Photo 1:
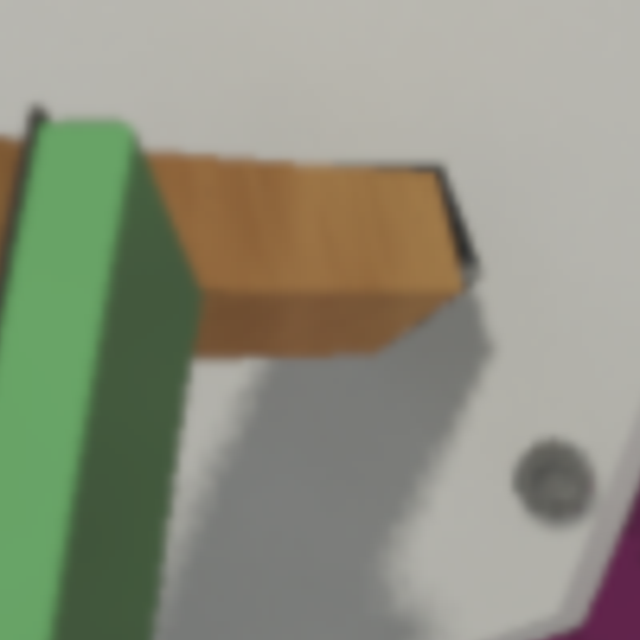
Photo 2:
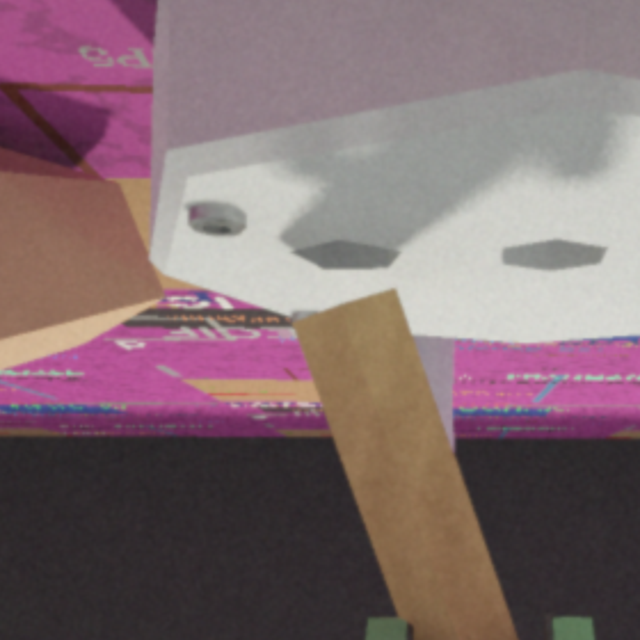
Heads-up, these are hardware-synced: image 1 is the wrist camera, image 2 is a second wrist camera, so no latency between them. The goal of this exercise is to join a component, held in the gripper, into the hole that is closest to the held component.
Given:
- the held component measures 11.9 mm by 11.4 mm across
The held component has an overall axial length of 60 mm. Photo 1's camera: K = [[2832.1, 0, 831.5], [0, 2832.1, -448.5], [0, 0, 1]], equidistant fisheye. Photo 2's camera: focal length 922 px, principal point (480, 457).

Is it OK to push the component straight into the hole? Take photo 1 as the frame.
No. Tilt the component's tail end 19 deg to the right and 11 deg toward the bottom of the picture, pivoting on its tip. Shift the component 0.6 mm toward the bottom of the picture. Then push it straight in.
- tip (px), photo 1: (378, 253)
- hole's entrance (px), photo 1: (388, 245)
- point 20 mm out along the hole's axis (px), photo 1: (324, 316)
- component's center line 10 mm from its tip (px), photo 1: (294, 250)
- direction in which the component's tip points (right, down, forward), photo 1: [0.35, 0.23, 0.91]
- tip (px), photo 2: (345, 305)
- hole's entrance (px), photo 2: (348, 256)
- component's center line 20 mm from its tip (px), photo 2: (406, 474)
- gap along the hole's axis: 5.3 mm
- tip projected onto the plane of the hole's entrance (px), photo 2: (346, 258)
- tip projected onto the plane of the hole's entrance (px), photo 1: (393, 236)
